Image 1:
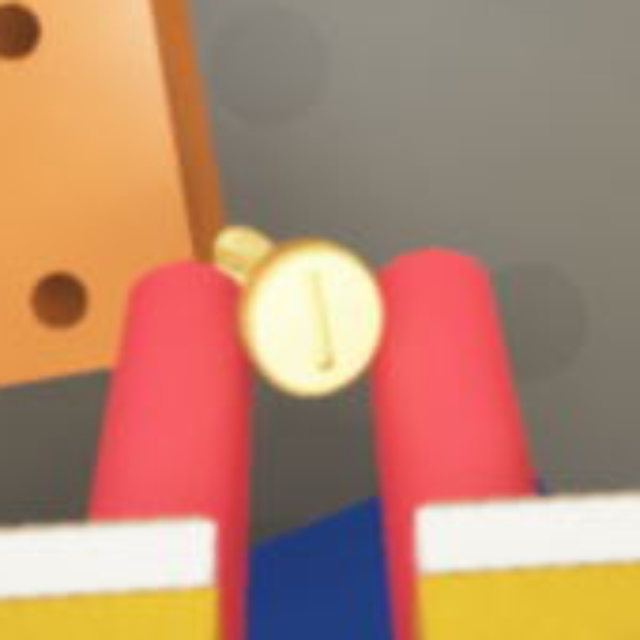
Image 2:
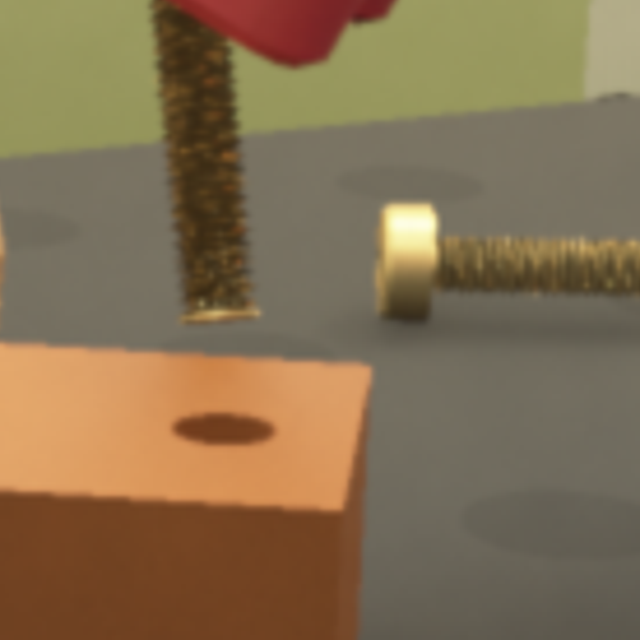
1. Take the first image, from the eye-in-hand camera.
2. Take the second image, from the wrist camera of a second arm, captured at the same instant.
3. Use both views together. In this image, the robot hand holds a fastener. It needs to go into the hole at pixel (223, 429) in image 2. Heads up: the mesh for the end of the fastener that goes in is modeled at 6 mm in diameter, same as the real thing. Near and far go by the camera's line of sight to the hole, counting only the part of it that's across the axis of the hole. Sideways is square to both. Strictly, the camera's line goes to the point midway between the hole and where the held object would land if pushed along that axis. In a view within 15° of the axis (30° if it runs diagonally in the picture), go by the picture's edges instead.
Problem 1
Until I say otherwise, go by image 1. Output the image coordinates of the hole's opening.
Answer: [59, 300]
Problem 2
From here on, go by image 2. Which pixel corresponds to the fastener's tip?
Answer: [219, 320]
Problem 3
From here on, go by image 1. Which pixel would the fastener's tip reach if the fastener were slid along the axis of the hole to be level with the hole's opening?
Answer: [239, 249]
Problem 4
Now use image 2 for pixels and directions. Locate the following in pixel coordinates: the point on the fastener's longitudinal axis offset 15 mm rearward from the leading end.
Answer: [199, 109]
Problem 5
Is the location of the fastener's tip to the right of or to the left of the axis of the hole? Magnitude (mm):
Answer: 0.5 mm left
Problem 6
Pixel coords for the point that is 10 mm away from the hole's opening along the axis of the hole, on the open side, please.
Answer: [228, 280]
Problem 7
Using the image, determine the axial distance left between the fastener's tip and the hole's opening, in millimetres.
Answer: 1.0
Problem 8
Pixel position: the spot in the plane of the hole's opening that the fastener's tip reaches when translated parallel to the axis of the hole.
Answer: [219, 334]
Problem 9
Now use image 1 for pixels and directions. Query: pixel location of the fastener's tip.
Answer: [238, 252]
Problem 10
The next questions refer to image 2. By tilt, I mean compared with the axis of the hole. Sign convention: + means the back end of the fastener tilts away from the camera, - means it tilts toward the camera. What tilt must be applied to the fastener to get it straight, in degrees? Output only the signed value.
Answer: -18.7
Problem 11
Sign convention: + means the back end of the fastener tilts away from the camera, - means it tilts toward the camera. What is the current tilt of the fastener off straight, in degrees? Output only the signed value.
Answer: +18.7
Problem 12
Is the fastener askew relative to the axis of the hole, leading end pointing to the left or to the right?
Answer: Right
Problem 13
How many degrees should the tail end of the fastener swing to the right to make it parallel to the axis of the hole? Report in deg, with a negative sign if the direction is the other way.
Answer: 7.2
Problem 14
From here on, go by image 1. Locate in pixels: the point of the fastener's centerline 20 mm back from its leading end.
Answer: [274, 283]
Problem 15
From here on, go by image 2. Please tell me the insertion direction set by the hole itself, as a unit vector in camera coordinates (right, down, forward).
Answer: [-0.04, 0.92, 0.38]
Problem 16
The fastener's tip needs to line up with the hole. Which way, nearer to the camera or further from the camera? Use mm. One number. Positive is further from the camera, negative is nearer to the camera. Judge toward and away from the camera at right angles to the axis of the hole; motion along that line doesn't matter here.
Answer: -22.1
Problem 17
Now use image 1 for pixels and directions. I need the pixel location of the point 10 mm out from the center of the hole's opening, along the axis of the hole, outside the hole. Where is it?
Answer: [31, 340]
